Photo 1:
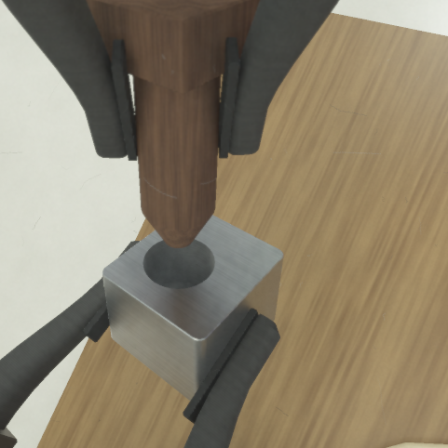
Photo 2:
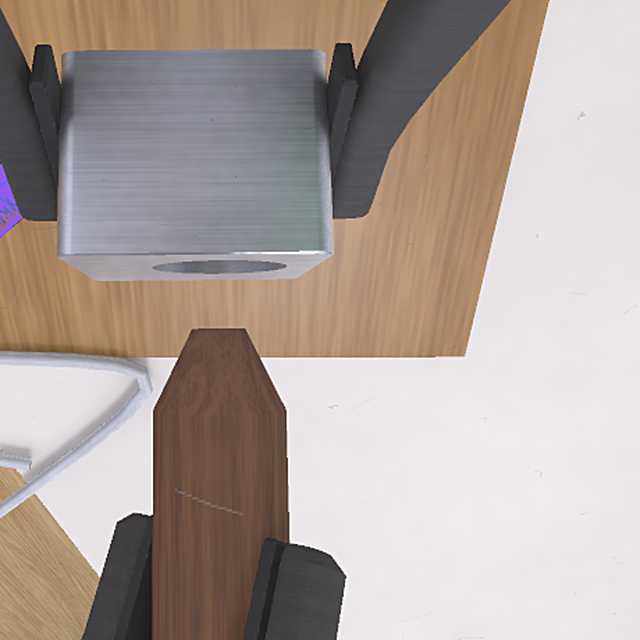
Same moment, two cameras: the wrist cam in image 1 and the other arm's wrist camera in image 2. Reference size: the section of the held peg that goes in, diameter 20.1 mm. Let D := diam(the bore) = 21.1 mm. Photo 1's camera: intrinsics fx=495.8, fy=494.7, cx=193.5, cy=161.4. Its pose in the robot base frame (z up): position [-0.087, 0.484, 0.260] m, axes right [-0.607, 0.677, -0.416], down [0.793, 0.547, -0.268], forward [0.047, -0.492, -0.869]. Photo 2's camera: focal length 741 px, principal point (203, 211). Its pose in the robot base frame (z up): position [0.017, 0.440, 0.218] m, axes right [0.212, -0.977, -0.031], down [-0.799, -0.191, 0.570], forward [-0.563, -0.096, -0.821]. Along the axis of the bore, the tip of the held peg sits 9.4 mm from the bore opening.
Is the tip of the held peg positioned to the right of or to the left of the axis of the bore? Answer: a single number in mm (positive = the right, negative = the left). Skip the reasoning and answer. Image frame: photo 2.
-0.3
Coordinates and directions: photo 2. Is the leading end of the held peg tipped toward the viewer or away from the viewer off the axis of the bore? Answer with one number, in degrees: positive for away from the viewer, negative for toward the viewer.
-1
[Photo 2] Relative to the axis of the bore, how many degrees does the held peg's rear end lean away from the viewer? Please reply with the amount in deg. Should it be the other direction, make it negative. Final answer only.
1
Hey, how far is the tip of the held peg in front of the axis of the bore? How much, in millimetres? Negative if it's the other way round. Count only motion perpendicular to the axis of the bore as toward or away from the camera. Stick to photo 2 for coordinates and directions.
0.3
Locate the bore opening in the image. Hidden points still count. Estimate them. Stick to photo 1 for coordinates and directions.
(179, 261)
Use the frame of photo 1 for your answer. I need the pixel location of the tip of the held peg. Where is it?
(178, 238)
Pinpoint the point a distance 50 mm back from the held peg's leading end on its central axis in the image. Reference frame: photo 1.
(176, 73)
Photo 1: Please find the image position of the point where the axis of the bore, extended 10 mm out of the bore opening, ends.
(178, 235)
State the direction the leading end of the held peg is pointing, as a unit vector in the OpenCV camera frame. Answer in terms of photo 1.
[-0.01, 0.84, 0.55]
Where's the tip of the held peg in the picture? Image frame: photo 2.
(218, 328)
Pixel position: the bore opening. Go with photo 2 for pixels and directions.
(219, 267)
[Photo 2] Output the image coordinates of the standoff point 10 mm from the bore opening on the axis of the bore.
(220, 332)
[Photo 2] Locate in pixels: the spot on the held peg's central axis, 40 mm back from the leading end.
(221, 607)
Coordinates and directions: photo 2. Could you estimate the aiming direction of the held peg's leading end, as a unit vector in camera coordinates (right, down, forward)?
[-0.01, -0.99, 0.16]
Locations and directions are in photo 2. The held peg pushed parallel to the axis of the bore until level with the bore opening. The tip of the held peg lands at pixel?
(217, 267)
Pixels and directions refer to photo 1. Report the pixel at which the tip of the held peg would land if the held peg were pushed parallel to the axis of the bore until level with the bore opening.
(179, 262)
